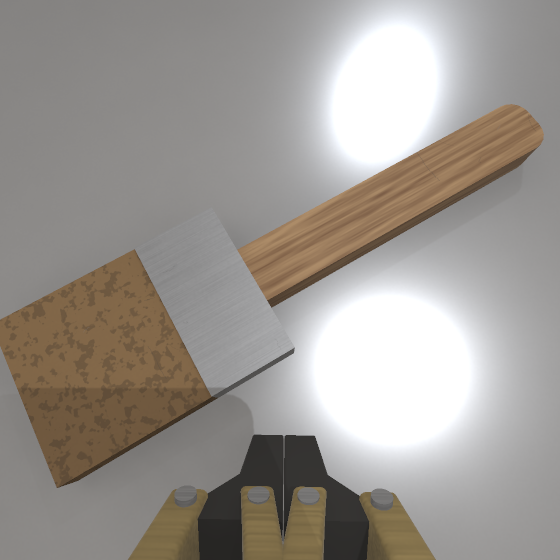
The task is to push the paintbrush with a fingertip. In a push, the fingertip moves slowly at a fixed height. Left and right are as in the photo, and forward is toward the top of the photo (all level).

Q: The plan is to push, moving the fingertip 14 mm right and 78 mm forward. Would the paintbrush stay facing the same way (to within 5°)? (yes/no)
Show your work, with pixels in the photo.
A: The push goes from (283, 463) to (327, 199).
In the photo, it goes mostly up.
The center of mass is at (247, 283).
The push's line passes right of the center of mass.
Pushing up, right of the center of mass, turns it counterclockwise.
Answer: no
